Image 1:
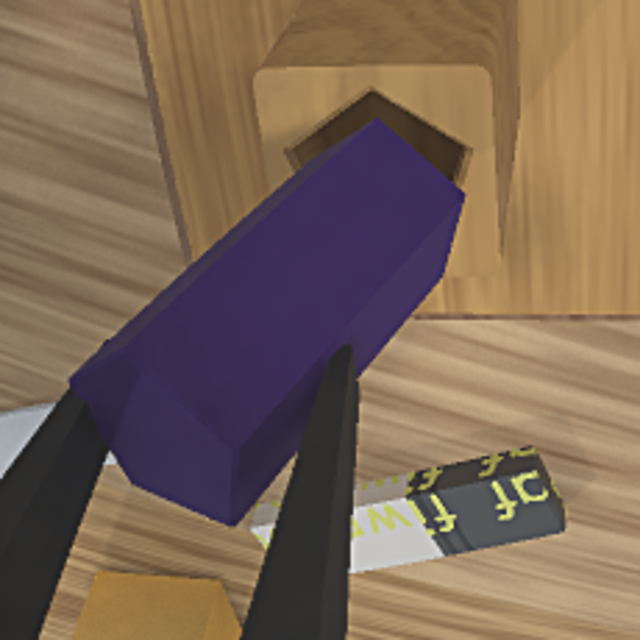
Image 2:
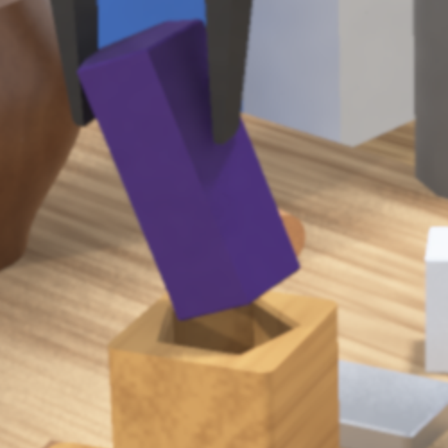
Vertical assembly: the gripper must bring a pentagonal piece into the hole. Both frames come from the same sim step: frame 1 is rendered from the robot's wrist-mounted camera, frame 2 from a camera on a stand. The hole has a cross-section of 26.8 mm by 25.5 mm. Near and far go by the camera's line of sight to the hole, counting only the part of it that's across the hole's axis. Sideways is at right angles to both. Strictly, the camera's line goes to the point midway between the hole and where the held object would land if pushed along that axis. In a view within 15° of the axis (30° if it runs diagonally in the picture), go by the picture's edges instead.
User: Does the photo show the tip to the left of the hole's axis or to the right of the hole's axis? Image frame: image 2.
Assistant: Right

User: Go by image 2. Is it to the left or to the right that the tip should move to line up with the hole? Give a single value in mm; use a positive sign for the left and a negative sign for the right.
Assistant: +2.7

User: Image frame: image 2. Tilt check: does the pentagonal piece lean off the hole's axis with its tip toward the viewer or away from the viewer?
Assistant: Toward

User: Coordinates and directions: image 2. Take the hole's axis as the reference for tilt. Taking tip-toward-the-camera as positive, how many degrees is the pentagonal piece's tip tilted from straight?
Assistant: 9 degrees

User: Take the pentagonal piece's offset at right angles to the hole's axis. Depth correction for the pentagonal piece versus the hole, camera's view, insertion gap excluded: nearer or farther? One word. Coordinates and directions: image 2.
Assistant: farther

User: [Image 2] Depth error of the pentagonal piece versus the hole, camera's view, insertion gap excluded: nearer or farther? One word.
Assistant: nearer

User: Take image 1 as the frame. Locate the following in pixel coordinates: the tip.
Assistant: (389, 199)

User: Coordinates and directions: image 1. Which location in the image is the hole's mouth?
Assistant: (379, 176)

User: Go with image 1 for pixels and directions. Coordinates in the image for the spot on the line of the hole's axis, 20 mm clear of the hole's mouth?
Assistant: (355, 253)

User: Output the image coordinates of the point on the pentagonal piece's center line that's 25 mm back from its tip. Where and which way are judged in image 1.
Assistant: (292, 298)

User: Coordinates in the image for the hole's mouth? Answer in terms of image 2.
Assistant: (224, 324)

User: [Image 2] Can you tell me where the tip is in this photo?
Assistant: (237, 291)

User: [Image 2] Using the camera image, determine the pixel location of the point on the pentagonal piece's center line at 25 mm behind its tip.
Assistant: (190, 176)

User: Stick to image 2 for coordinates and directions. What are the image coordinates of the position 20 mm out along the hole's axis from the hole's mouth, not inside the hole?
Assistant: (221, 230)

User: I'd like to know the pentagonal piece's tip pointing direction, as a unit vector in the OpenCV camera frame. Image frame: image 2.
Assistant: [0.36, 0.91, 0.20]

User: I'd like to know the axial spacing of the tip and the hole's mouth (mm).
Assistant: 7.2

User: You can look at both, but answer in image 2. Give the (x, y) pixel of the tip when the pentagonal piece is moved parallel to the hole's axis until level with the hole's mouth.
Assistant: (238, 325)

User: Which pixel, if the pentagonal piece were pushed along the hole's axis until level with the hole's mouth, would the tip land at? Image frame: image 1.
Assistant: (397, 174)

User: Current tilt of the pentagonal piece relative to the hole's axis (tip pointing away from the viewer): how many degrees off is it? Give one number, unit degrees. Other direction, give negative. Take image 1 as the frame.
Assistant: -9

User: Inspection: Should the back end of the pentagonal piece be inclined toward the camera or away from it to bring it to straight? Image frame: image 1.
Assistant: The back end should be inclined 9° toward the camera.

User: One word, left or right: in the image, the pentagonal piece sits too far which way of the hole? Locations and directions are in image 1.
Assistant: right
